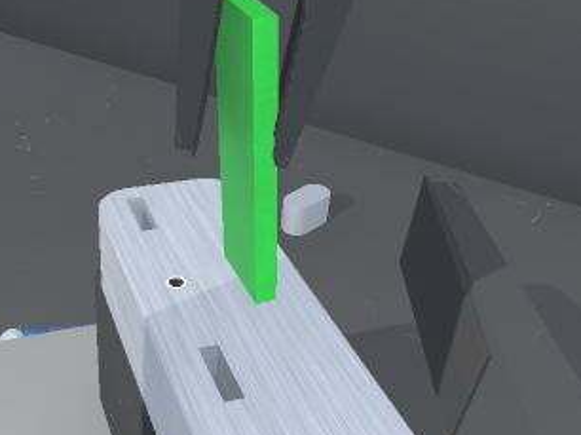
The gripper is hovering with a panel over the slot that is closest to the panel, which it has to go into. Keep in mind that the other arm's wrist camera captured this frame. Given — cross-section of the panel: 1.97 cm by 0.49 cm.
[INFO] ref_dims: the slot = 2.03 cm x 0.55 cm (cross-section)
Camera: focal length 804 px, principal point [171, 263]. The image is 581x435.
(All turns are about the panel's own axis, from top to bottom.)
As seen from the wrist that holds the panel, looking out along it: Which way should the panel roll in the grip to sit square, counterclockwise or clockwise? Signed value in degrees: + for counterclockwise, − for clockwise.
-26
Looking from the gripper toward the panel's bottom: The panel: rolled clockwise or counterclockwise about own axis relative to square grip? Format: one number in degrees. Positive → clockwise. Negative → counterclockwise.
-26
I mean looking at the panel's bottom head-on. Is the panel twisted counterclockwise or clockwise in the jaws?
clockwise
